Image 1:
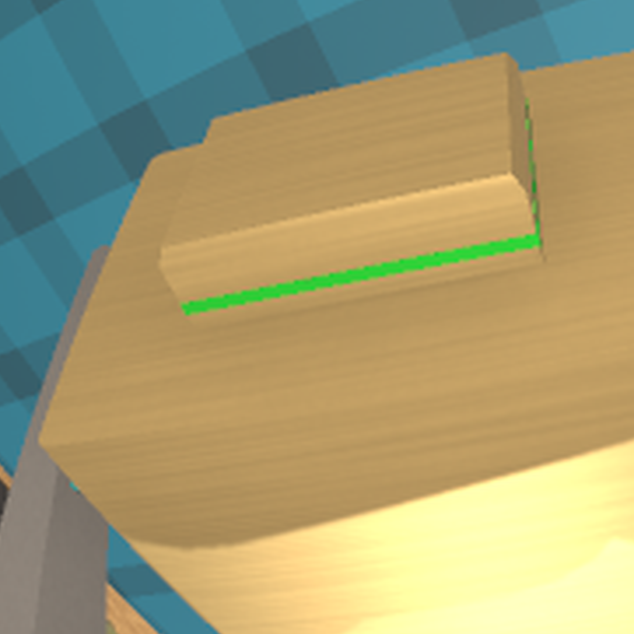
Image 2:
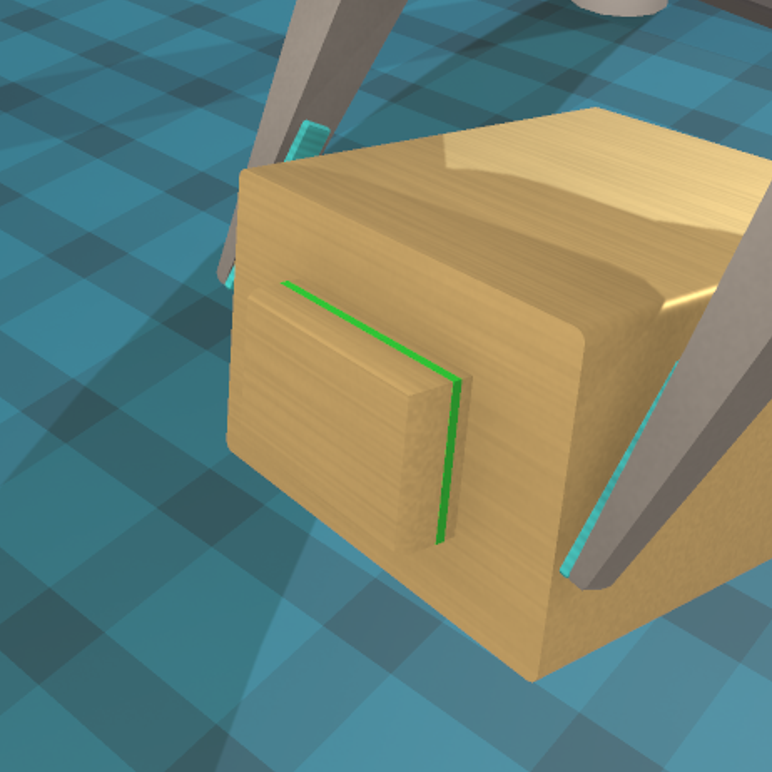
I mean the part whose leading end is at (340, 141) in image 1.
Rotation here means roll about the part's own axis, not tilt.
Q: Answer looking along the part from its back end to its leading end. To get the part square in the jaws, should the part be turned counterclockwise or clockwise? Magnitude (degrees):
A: 8 degrees counterclockwise

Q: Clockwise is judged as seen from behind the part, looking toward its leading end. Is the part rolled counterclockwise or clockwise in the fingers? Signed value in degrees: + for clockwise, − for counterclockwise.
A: 8

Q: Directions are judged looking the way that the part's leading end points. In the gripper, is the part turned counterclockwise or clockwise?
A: Clockwise

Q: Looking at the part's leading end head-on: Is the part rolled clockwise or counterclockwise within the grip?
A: Counterclockwise
